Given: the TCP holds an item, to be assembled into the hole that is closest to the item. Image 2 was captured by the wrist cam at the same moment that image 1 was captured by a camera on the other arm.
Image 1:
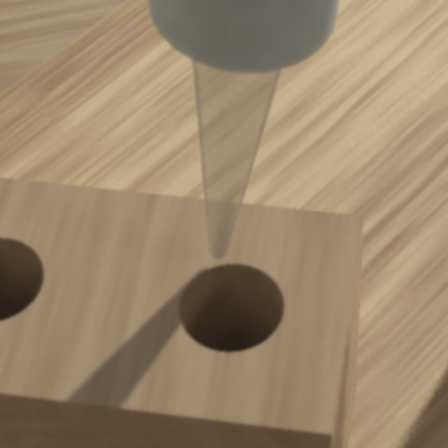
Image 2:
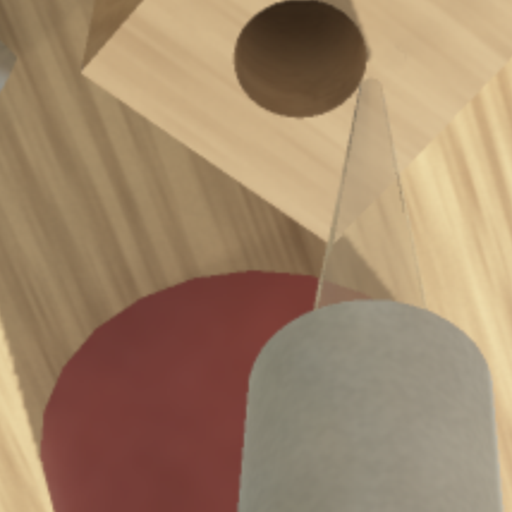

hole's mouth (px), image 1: [231, 306]
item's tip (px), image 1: [218, 251]
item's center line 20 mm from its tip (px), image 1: [228, 146]
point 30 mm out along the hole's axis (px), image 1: [214, 147]
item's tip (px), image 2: [370, 87]
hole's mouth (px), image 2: [300, 59]
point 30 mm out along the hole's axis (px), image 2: [309, 226]
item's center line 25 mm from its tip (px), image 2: [370, 254]
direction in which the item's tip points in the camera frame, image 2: [0.00, -0.50, 0.87]
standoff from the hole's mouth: 2.1 mm
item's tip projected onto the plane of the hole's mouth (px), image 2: [369, 77]
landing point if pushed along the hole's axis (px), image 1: [219, 261]
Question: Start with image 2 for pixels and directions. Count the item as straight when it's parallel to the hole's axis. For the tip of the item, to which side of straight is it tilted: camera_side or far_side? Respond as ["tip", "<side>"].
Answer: ["tip", "camera_side"]
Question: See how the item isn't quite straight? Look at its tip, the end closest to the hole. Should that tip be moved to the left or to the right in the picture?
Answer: Left
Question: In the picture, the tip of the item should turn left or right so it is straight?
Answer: left
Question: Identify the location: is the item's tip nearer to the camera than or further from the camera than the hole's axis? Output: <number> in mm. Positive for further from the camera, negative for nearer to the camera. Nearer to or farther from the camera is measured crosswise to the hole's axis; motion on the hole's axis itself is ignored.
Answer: 2.7
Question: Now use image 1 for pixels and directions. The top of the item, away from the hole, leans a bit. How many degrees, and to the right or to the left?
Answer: 7° to the right
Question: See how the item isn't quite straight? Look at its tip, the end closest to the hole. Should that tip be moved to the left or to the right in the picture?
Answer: Right
